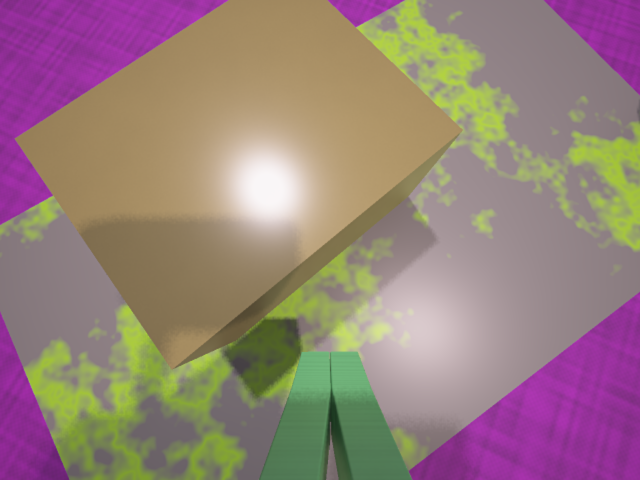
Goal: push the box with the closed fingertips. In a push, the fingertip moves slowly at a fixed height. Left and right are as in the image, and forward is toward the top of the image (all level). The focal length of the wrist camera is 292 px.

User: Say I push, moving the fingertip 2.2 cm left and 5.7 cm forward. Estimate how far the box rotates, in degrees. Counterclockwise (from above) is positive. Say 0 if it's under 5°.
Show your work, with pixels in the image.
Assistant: The push goes from (329, 375) to (271, 216).
In the image, it goes mostly up.
The center of mass is at (258, 174). Projected to the push's height, it's at (242, 141).
The push's line passes through the center of mass.
Pushing up, through the center of mass, slides it with almost no turn.
Answer: 0

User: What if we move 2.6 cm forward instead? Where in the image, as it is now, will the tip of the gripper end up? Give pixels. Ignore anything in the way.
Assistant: (329, 297)

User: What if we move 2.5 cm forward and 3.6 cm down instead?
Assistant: (327, 301)

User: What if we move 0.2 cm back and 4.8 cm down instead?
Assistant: (327, 356)

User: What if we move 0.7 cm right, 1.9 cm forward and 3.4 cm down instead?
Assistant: (342, 315)
